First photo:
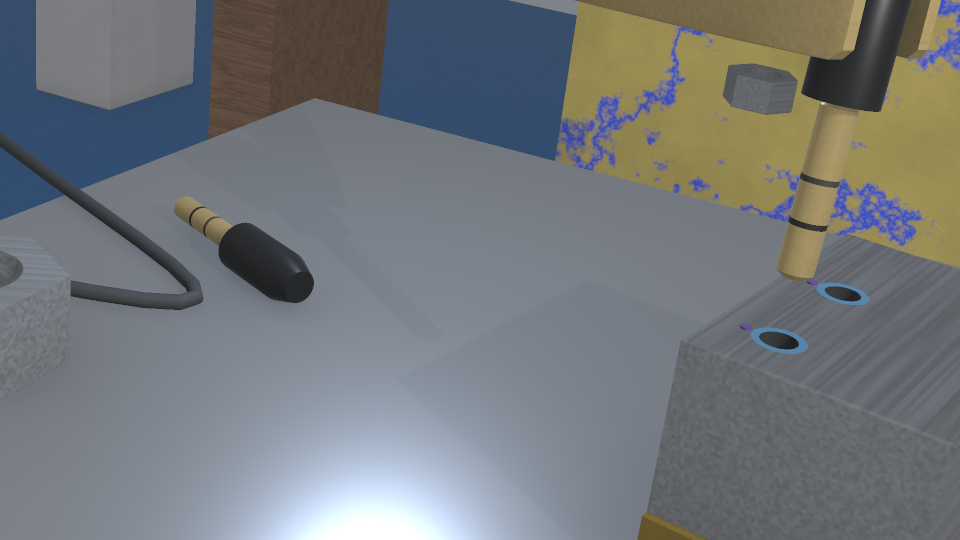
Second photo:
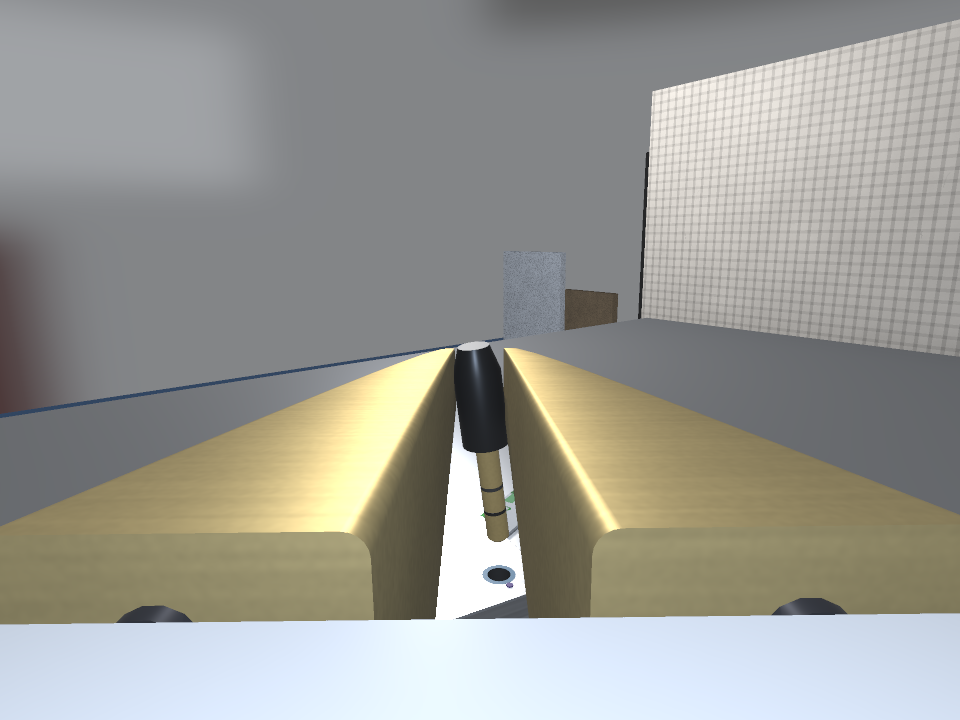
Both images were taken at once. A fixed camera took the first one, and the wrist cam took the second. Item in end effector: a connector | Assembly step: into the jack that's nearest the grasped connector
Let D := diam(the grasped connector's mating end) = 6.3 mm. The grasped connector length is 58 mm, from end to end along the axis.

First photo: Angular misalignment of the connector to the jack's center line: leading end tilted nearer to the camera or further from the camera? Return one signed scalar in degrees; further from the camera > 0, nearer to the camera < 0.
-7

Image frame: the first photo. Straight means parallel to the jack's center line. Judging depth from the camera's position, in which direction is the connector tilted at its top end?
Away from the camera's position

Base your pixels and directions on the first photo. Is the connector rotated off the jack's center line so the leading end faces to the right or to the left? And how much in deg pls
left, 2°

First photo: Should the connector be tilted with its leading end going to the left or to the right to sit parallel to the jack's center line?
right
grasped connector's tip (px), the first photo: (793, 276)
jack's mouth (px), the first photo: (778, 340)
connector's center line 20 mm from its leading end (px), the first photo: (824, 161)
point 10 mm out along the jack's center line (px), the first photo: (791, 287)
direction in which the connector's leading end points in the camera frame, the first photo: [-0.19, 0.94, 0.28]
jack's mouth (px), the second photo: (498, 574)
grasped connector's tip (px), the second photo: (498, 537)
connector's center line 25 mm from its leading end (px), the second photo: (488, 459)
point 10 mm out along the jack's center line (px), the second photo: (498, 543)
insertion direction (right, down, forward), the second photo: [0.01, 0.98, 0.21]
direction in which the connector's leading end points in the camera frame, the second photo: [0.12, 0.95, 0.28]
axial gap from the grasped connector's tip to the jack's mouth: 11.8 mm
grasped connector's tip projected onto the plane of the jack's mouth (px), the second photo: (498, 574)
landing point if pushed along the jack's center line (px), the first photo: (778, 340)

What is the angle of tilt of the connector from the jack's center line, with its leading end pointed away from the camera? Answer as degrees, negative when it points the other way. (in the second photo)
4

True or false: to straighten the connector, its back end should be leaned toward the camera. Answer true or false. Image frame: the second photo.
false
